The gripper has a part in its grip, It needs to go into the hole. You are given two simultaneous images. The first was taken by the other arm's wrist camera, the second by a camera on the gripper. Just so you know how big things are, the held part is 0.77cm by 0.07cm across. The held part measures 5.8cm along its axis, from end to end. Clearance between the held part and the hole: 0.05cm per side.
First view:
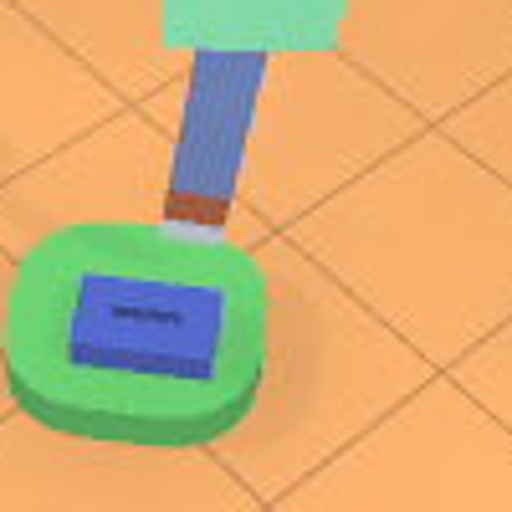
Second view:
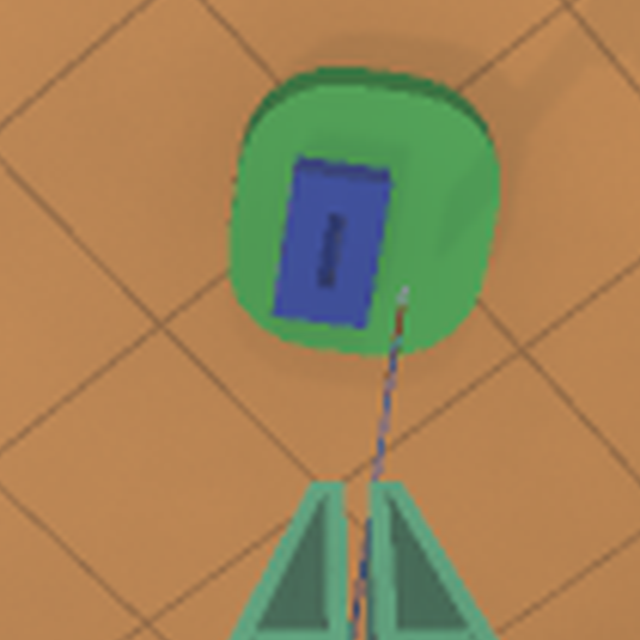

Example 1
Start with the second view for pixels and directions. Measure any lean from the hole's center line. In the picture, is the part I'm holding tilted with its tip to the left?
No
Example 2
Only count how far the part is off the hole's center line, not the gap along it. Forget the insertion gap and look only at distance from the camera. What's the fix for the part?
Move it toward the camera.
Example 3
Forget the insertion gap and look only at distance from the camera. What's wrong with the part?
Too far from the camera.
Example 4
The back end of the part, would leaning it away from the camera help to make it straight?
No
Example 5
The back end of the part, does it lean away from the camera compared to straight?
Yes
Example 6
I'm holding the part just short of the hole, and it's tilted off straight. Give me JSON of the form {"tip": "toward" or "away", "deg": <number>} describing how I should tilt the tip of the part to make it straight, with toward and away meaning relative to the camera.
{"tip": "away", "deg": 5}
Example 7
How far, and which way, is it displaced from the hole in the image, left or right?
7.1 mm right
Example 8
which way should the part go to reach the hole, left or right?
left
